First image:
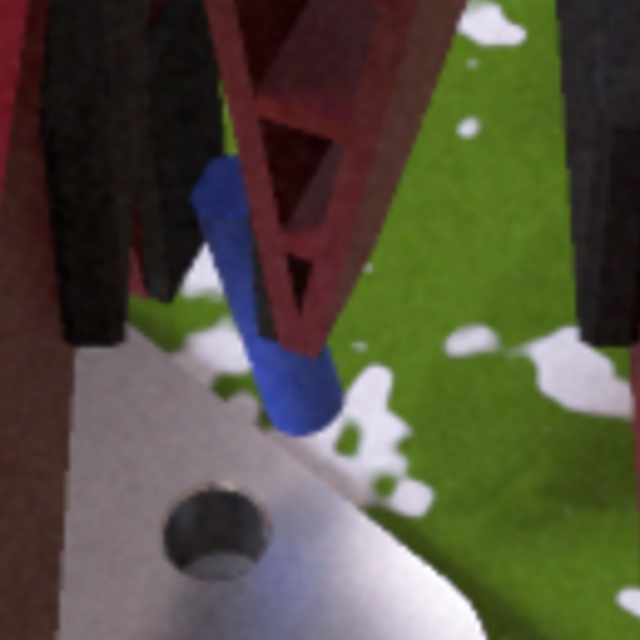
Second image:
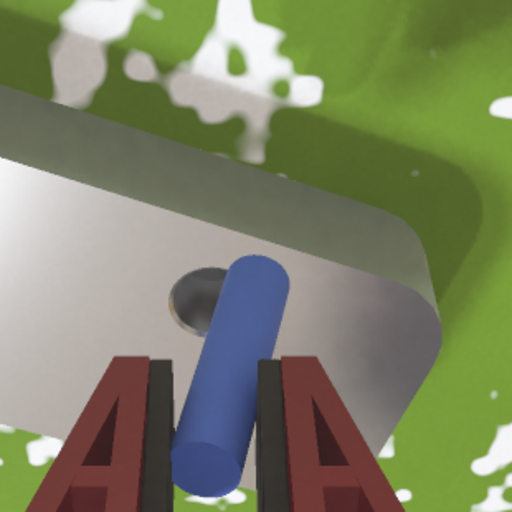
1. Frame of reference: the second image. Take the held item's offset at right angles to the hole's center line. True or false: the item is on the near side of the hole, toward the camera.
True

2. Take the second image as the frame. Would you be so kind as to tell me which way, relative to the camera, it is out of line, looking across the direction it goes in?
Toward the camera

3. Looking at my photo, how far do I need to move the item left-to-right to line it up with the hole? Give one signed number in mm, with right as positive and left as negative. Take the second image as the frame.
-5.3 mm

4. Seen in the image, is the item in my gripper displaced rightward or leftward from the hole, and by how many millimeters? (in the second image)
Rightward, 5.3 mm

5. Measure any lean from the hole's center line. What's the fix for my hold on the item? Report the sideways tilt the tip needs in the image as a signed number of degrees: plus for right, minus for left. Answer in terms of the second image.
-11°
